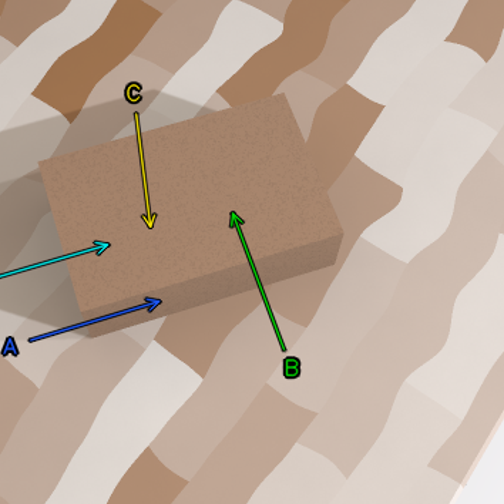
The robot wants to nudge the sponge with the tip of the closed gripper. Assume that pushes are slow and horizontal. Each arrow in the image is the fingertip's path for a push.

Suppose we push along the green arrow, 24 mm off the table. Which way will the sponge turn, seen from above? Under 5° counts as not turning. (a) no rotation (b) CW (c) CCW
c
